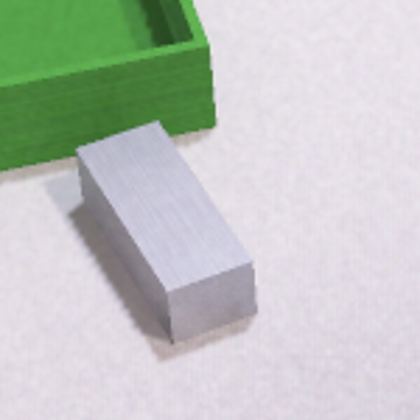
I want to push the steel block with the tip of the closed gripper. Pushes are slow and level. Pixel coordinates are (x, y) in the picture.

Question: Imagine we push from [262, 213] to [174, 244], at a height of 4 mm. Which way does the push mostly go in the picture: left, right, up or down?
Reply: left

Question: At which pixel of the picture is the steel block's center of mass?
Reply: [165, 230]

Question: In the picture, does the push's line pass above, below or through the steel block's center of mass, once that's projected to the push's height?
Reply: Through it

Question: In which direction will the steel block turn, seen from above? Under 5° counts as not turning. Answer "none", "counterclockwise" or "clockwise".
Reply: none
